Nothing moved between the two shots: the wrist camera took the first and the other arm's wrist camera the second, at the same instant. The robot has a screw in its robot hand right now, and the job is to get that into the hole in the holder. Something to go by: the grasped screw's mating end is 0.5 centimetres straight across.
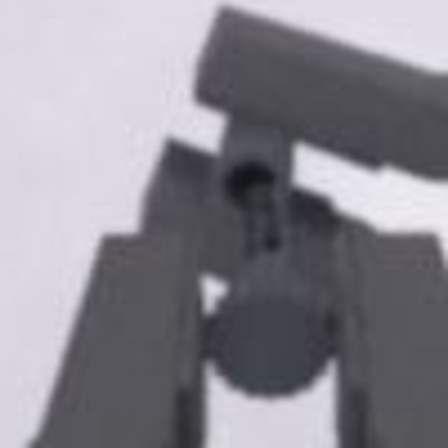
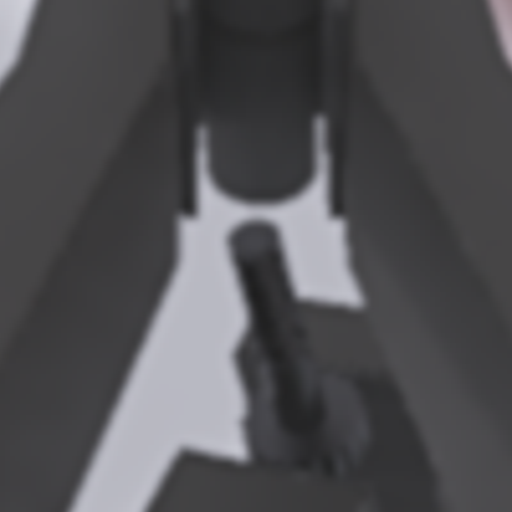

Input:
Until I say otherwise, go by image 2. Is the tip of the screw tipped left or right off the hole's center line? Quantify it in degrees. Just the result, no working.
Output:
Left, 11°

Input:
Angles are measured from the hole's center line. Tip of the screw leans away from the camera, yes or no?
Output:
Yes

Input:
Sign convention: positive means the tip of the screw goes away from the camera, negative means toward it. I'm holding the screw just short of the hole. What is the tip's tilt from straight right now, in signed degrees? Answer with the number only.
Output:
6

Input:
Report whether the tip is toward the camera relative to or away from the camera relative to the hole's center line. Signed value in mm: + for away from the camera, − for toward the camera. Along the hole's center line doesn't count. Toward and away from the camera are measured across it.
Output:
-2

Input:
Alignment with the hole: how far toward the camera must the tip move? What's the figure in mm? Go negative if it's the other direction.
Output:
-2
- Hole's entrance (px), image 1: (251, 188)
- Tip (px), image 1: (269, 203)
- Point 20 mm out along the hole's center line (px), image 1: (243, 243)
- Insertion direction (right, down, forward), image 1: [0.02, -0.33, 0.94]
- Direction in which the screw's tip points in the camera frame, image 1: [-0.01, -0.53, 0.85]
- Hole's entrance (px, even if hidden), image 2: (262, 168)
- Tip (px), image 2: (252, 235)
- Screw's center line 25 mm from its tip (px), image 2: (304, 426)
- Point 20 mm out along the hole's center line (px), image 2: (263, 319)
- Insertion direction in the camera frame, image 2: [0.00, -0.77, -0.63]
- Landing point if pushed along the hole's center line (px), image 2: (252, 186)
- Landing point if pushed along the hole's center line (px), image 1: (271, 188)

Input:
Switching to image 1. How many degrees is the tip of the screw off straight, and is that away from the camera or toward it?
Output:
12°, toward the camera

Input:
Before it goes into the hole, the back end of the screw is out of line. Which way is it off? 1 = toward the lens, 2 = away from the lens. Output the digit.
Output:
2

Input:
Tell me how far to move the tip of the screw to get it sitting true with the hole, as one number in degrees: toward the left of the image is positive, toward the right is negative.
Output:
-3°

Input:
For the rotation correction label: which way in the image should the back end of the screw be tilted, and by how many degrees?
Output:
Left, 3°
